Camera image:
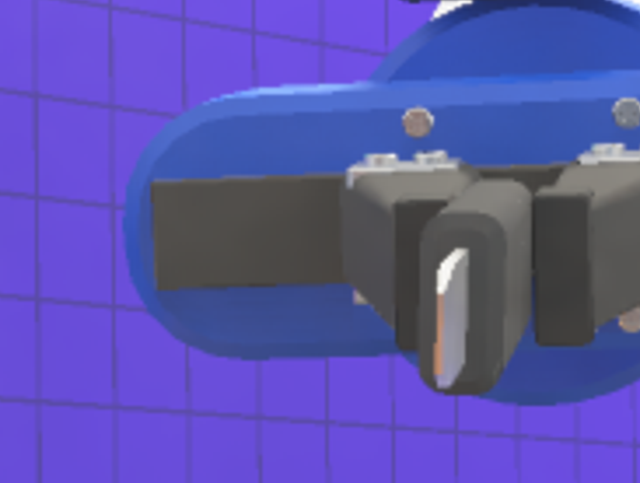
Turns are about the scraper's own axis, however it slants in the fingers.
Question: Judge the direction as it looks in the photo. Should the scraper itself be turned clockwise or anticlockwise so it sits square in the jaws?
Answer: anticlockwise
